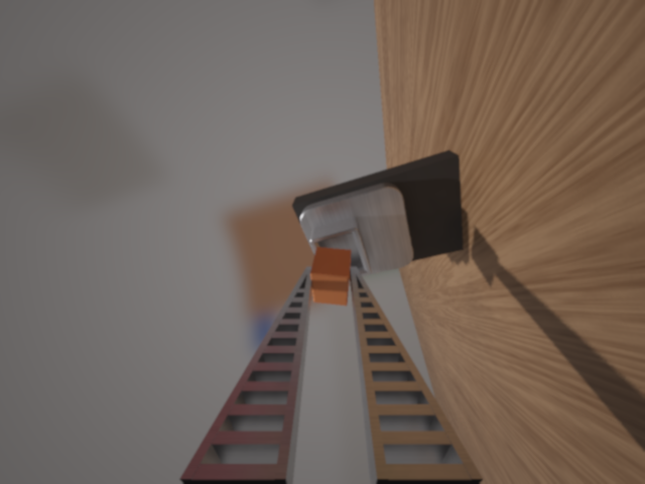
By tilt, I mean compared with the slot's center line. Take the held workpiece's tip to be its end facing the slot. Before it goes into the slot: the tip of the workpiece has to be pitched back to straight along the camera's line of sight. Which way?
Away from the lens
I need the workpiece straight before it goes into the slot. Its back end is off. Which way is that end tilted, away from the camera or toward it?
Away from the camera.
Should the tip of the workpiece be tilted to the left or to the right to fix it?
The tip should be tilted to the left.
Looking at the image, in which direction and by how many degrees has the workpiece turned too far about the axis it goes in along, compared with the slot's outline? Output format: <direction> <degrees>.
clockwise 18
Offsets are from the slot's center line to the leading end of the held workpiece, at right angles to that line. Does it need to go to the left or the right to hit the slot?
right
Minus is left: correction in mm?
5 mm
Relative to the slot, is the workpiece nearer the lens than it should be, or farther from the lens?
Nearer
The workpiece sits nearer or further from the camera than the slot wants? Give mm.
Nearer, 4 mm.
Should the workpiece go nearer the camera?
No
